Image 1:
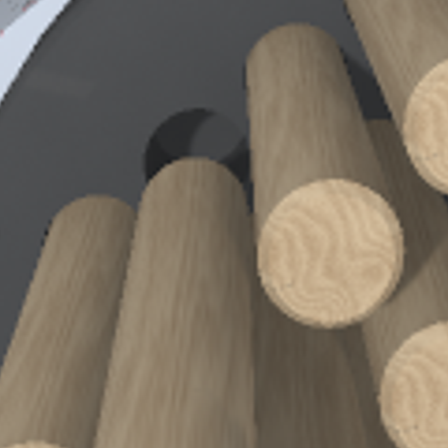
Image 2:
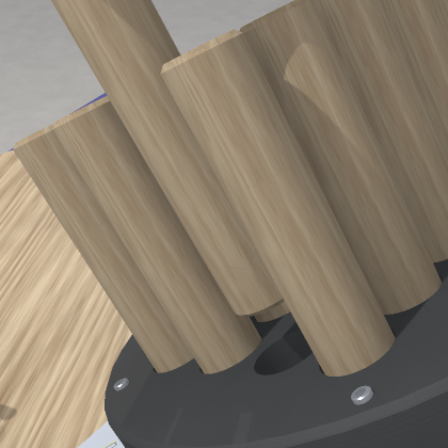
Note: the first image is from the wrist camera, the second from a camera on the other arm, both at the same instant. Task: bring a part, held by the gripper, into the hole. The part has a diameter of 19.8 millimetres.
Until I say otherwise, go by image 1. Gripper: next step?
Shift the part 2.6 mm toward the camera. Then slide it straight in.
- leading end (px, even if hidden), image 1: x=193, y=208
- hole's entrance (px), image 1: x=197, y=161
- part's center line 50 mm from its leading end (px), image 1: x=182, y=352
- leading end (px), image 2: x=269, y=297
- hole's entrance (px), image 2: x=288, y=350
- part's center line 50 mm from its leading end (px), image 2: x=174, y=129
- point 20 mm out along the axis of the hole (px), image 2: x=254, y=290
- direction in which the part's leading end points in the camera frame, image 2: [0.43, 0.84, 0.33]
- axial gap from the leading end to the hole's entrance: 16.3 mm
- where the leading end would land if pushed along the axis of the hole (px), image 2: x=296, y=346
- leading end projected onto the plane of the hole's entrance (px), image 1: x=196, y=174
